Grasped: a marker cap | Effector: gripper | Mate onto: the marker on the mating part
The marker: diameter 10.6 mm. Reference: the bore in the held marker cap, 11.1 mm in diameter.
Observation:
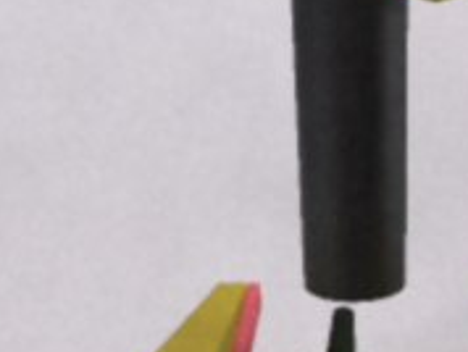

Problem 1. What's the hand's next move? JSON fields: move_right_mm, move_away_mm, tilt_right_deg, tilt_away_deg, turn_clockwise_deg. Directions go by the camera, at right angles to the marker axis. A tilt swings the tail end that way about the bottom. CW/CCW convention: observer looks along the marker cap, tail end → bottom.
{"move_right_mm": -1.4, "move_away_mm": -1.1, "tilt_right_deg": 5, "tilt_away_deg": -9, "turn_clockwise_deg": 0}
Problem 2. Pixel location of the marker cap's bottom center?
[354, 285]
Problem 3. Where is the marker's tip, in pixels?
[343, 311]
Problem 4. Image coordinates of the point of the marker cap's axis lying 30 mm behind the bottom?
[350, 67]
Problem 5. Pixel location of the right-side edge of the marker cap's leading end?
[406, 284]
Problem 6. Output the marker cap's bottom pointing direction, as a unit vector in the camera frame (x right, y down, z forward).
[0.03, 0.92, 0.39]
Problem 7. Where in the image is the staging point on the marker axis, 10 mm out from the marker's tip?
[347, 250]
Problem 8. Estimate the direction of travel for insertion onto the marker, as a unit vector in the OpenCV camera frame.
[-0.05, 0.84, 0.54]
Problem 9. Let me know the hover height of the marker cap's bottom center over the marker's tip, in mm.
4 mm
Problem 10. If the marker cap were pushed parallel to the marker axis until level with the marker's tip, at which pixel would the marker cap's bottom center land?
[353, 308]
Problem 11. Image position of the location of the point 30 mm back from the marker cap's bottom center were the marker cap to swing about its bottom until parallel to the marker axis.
[368, 74]
